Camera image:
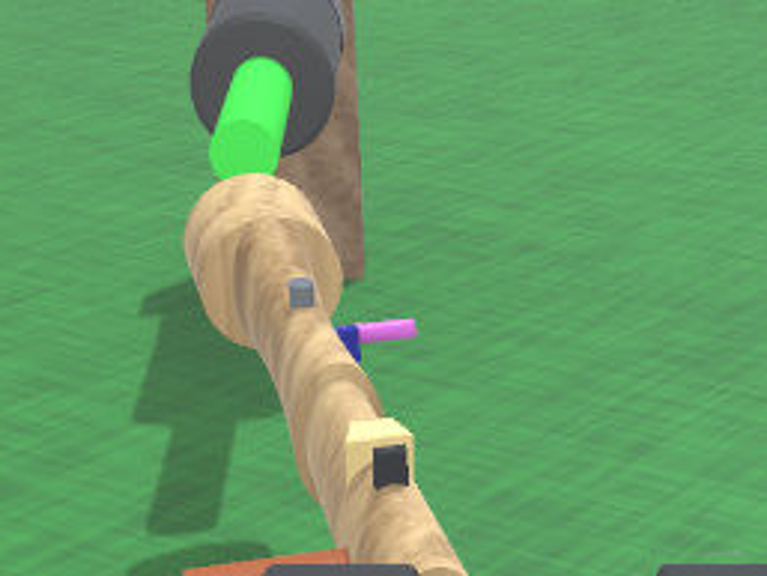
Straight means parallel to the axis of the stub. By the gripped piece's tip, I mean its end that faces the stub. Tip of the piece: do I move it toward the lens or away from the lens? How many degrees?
Away from the lens, 3°

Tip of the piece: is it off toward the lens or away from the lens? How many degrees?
Toward the lens, 3°

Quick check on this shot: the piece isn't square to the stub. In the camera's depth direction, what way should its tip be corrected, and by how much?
Away from the camera, 3°

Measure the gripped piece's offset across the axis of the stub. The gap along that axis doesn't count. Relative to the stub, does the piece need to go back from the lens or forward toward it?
Forward toward the lens, 4 mm.

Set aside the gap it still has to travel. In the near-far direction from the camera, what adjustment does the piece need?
Move it nearer the camera.

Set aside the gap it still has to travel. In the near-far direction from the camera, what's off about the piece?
It's too far from the camera.

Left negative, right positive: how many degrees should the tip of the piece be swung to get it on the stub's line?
15°

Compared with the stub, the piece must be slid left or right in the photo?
Left
